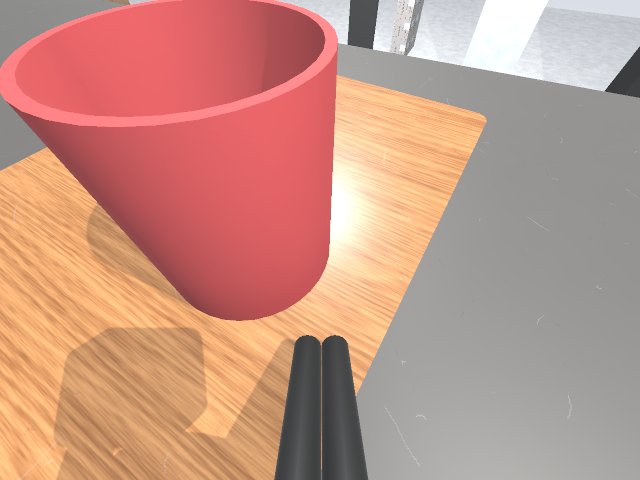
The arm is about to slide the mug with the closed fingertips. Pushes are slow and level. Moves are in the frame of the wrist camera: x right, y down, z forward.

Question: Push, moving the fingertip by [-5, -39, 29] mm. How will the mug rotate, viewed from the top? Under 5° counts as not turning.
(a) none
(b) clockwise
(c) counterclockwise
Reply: c

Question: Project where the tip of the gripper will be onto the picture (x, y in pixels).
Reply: [310, 257]

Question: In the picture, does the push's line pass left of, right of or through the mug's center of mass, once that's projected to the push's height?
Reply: Right of it
